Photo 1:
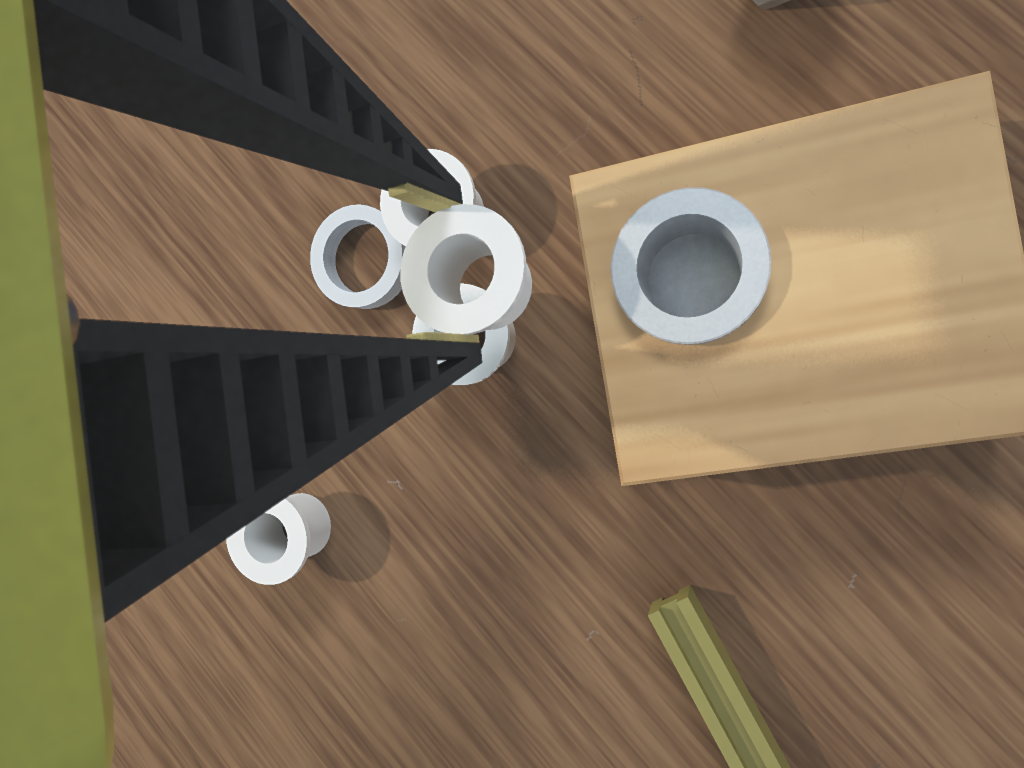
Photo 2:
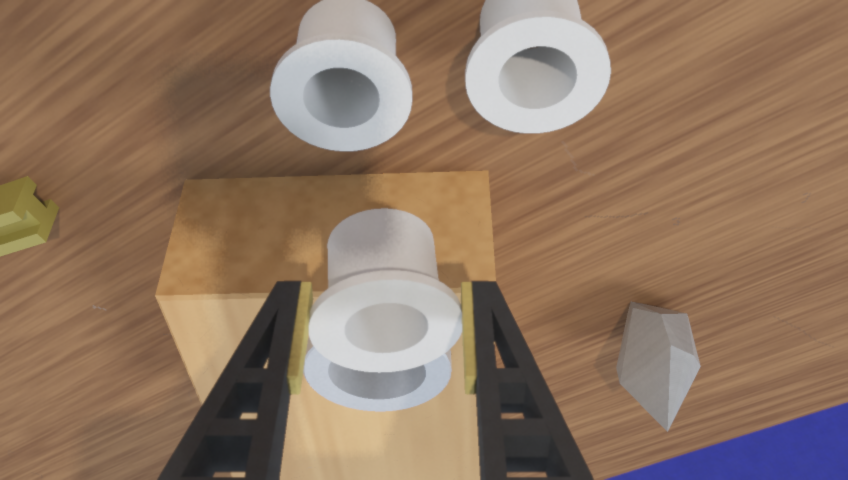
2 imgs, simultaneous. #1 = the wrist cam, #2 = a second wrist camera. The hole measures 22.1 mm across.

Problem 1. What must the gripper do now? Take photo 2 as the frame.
Swing the grasped bushing's tail end 5 degrees left, pivoting on its leading end. Move the grasped bushing 0.0443 m to the far side. Then slide it straight in.
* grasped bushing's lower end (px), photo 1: (490, 286)
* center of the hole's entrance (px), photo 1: (688, 265)
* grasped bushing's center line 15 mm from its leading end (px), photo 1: (467, 273)
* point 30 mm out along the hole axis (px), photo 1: (679, 242)
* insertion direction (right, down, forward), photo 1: [0.28, -0.02, 0.96]
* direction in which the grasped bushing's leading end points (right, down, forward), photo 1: [0.28, 0.06, 0.96]
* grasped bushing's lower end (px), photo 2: (380, 245)
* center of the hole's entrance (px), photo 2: (377, 373)
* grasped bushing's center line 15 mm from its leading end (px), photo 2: (385, 308)
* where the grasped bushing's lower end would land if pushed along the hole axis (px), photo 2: (381, 241)
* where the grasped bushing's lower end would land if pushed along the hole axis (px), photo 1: (491, 287)
